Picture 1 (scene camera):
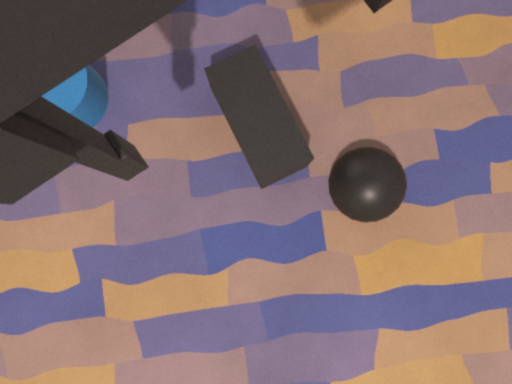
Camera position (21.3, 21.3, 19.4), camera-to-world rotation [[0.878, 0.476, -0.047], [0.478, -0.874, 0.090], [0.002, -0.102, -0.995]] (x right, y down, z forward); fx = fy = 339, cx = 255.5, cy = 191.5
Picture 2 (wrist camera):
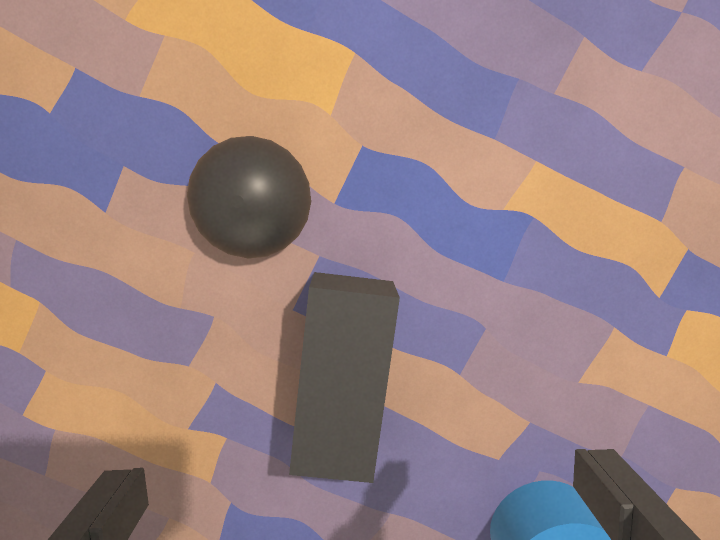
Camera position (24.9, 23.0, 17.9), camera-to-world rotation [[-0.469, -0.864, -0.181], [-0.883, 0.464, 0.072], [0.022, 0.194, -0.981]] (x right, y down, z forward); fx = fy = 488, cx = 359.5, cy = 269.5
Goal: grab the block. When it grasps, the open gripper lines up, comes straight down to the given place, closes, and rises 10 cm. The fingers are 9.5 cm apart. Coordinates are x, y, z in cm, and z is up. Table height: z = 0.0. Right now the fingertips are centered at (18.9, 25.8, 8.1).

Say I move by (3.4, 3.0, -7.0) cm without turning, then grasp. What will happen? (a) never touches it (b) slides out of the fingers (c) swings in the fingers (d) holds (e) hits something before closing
e

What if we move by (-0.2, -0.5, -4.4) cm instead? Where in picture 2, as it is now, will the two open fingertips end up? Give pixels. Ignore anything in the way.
(221, 395) and (525, 383)

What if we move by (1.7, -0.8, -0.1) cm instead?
(136, 404) and (574, 386)
